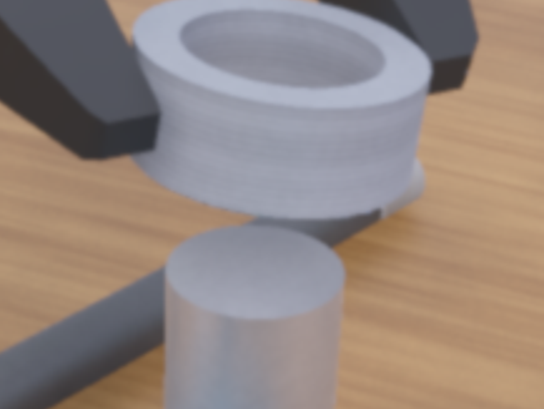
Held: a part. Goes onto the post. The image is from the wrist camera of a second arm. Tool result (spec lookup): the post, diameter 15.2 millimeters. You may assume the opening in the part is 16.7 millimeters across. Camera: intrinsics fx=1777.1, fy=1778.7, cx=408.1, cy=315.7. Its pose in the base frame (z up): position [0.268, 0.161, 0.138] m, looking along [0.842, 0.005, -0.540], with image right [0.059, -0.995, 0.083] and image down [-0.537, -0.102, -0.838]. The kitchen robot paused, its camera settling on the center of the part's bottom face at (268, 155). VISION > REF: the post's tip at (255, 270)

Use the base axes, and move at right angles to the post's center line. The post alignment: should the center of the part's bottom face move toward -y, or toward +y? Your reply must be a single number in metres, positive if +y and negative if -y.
0.000

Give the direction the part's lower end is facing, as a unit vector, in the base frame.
[-0.07, 0.07, -0.99]

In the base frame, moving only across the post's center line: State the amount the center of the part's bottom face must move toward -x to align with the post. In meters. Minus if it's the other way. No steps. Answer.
0.002

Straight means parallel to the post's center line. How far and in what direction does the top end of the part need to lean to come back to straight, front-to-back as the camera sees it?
4° toward the camera

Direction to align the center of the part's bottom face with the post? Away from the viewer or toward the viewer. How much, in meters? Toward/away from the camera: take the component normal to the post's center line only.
0.002 m toward

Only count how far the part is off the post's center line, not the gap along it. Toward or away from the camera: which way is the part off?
Away from the camera

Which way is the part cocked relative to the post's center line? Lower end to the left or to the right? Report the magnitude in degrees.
5° left

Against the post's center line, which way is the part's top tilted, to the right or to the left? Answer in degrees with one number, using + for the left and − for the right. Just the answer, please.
-5

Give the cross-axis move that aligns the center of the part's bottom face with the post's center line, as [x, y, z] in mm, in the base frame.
[-2.0, 0.5, 0.0]

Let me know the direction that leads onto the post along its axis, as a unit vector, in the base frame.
[0.00, 0.00, -1.00]
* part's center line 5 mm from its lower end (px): (276, 99)
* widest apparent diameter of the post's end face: 178 px
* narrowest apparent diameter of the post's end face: 93 px
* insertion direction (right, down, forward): [-0.08, 0.84, 0.54]
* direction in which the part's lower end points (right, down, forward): [-0.16, 0.87, 0.48]
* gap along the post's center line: 0.010 m
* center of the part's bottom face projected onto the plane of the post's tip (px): (264, 258)
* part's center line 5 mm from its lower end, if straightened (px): (271, 100)
